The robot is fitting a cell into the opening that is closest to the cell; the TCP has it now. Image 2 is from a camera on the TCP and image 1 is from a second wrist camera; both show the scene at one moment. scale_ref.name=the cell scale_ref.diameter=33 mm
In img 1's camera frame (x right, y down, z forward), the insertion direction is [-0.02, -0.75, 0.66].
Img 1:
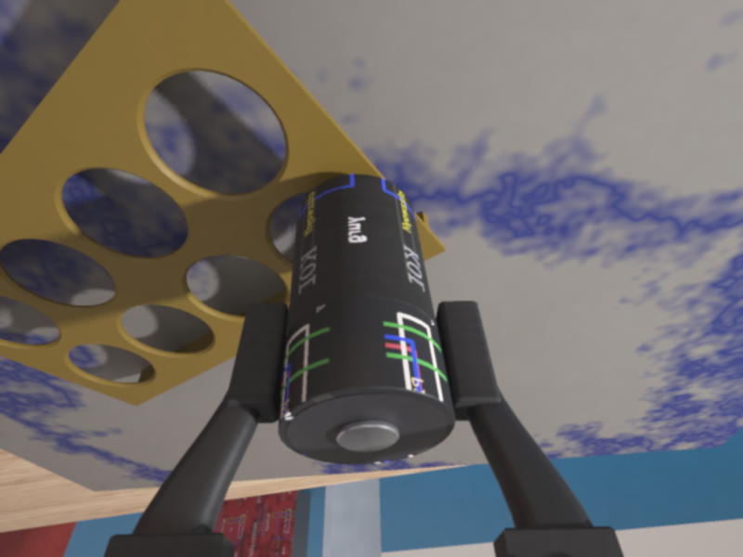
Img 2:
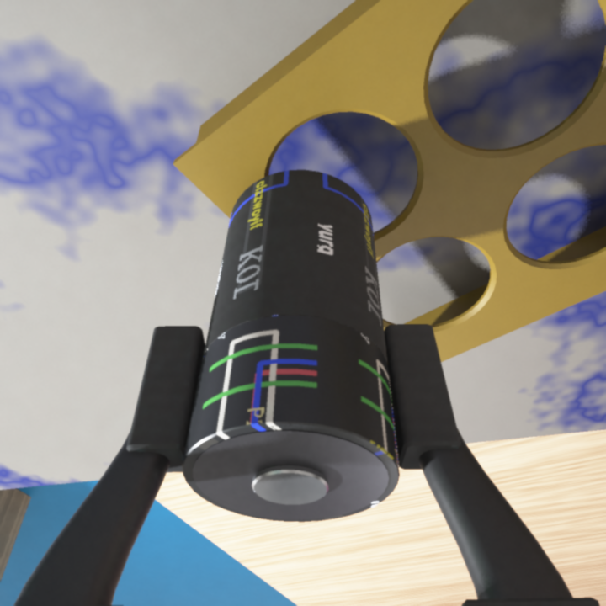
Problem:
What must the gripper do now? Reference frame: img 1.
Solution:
Tilt the cell's back end 2.2 deg to the left, pivoting on its leading end. Move the cell 9 mm to the left and 10 mm further from the camera. Then slide it straight in.
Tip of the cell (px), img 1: [356, 223]
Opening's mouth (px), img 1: [325, 238]
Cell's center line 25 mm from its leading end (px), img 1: [359, 289]
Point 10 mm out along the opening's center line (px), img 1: [323, 262]
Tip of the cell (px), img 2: [301, 230]
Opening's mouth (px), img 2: [343, 185]
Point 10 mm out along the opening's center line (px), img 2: [346, 211]
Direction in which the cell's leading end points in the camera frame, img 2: [0.02, -0.72, 0.69]
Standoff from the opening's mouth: 4 mm
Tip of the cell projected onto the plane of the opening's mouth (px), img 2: [300, 220]
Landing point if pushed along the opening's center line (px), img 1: [356, 214]

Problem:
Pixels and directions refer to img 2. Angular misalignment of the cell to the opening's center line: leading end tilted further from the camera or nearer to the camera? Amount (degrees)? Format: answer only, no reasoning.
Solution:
1.3 deg nearer
